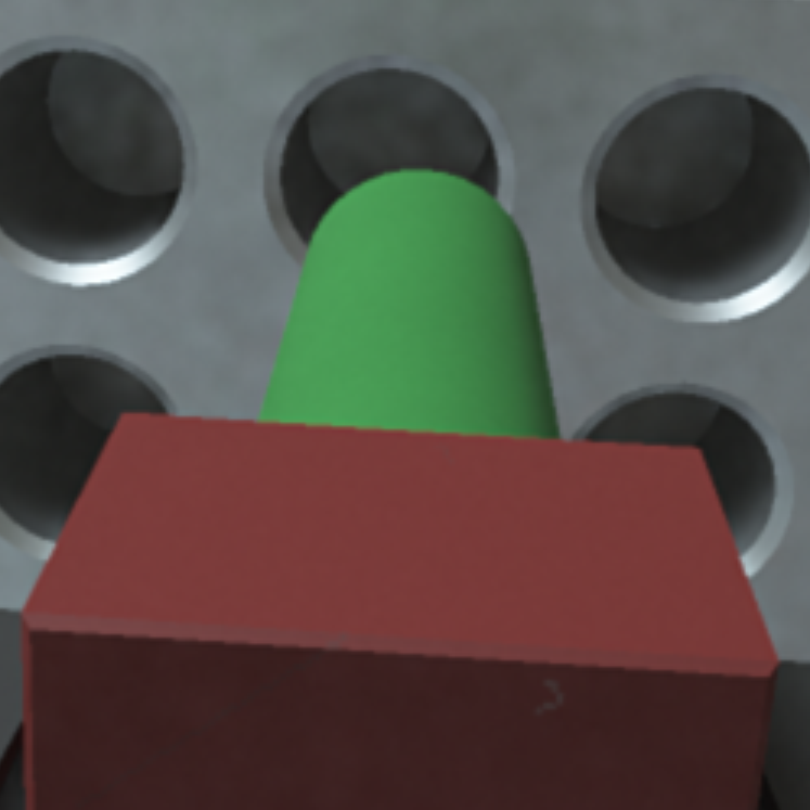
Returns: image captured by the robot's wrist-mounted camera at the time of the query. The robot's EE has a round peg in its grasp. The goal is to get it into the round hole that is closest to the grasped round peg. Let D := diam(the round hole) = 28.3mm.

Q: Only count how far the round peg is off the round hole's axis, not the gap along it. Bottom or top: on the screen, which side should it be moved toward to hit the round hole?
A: top
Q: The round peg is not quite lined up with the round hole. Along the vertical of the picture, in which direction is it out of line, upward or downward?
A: Downward
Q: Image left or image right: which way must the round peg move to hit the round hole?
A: Image left
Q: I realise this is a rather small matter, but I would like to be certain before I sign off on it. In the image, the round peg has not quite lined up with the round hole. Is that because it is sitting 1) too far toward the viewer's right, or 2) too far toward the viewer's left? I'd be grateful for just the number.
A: 1
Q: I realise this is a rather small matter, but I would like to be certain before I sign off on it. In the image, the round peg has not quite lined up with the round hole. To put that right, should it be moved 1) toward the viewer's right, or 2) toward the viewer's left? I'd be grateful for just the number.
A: 2
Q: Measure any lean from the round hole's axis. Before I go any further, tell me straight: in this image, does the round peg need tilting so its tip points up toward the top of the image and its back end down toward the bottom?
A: No
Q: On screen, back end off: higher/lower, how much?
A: Lower, 2.0°
